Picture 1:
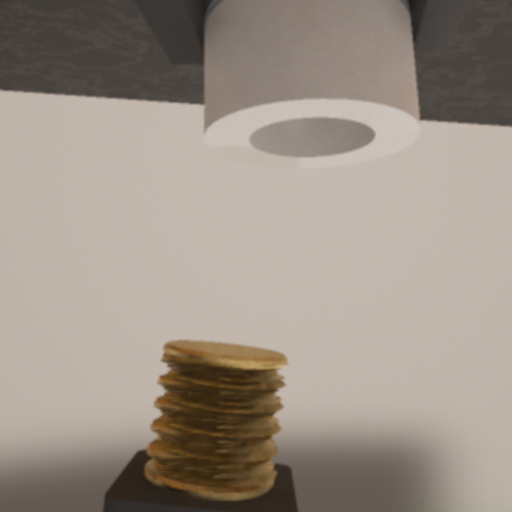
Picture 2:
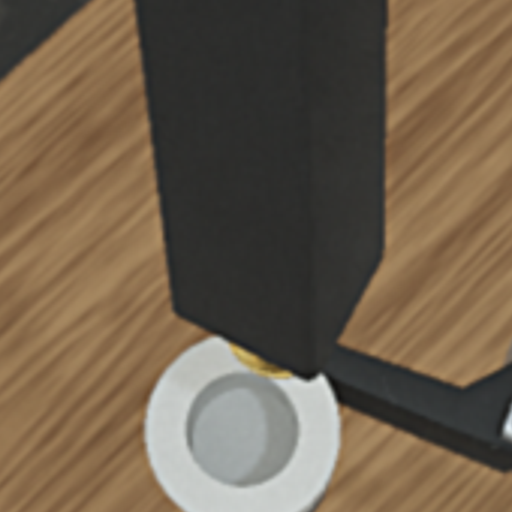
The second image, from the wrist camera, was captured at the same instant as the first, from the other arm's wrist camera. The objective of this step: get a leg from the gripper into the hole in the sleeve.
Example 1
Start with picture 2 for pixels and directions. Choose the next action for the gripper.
Tilt the leg's rear end 10 degrees toward the bottom of the picture, pivoting on its tip. Shift the leg 6.4 mm to the left and 9.9 mm toward the bottom of the picture. Then slide it straight in.
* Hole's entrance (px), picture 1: (312, 139)
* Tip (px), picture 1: (226, 348)
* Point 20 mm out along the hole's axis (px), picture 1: (318, 286)
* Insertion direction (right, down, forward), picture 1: [-0.04, -0.96, 0.28]
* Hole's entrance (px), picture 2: (242, 428)
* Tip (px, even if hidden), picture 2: (281, 325)
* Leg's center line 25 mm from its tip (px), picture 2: (276, 245)
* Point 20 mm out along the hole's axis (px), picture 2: (236, 408)
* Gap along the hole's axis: 27.2 mm
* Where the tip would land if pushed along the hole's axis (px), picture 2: (282, 363)
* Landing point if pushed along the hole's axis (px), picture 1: (226, 138)
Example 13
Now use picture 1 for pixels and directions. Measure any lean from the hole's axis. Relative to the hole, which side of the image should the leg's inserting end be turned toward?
Left
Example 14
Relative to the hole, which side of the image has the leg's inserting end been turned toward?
Right
